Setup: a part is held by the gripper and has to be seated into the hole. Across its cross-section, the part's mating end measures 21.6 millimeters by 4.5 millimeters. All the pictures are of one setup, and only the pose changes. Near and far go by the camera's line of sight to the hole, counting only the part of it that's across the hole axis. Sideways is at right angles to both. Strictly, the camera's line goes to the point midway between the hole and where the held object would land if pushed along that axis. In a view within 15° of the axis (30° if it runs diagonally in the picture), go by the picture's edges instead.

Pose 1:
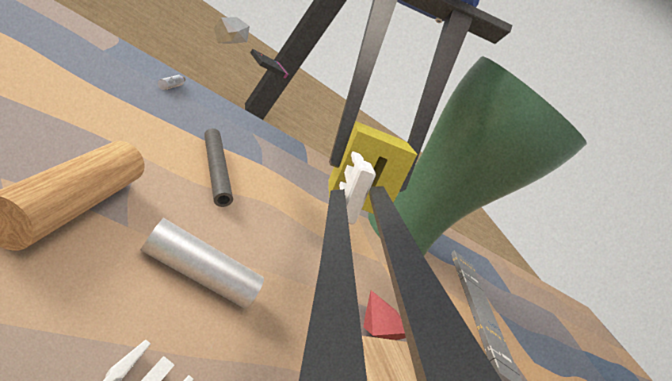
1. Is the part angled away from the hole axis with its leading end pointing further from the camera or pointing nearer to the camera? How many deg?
2° further
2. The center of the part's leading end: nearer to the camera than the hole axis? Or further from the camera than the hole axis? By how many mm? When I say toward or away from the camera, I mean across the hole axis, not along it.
9 mm nearer

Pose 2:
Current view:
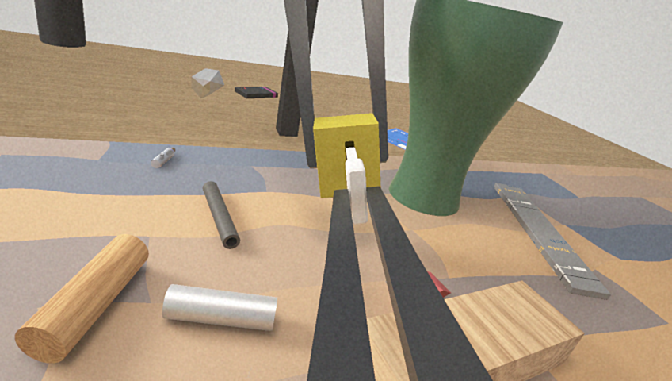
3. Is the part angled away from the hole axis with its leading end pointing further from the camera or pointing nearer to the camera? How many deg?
0°
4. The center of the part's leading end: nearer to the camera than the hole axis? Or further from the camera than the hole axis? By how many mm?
0 mm

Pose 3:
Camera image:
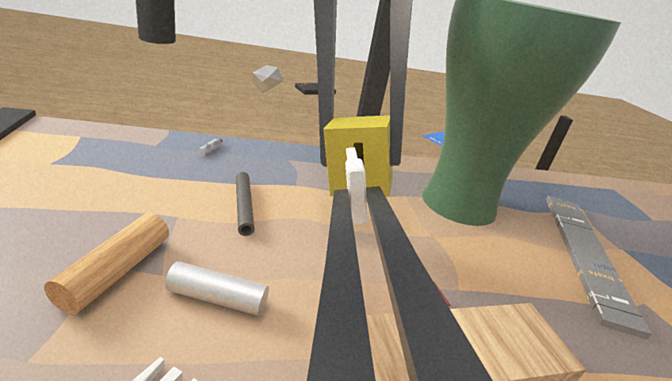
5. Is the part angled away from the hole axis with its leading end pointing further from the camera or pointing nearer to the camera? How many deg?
6° further
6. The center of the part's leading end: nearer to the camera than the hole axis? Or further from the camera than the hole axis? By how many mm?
0 mm

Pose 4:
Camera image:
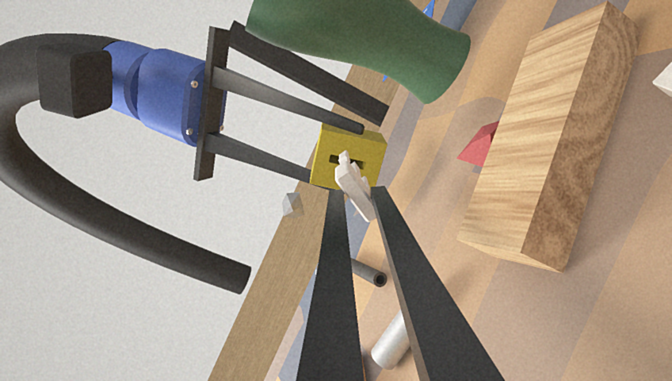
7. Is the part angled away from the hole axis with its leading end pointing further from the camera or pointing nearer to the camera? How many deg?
1° further
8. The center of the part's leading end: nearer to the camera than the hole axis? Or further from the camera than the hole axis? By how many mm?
6 mm nearer

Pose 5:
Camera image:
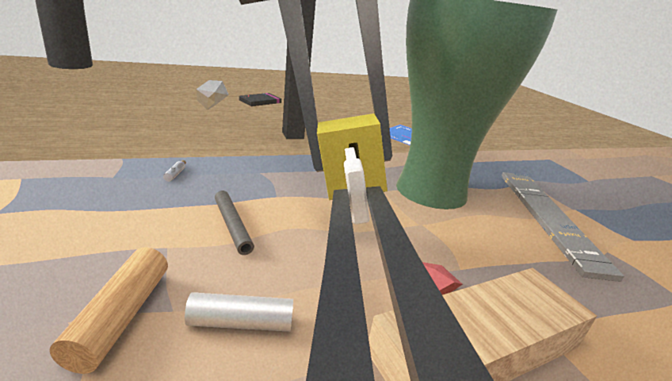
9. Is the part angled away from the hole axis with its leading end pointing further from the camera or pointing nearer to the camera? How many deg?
0°
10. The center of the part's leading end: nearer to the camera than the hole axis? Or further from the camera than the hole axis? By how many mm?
3 mm nearer

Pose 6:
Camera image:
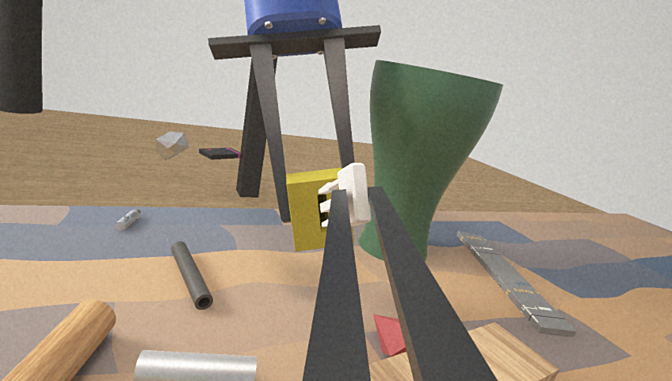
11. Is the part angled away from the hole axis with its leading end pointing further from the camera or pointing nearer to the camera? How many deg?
18° further
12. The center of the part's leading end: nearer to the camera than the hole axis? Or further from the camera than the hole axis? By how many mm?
7 mm nearer
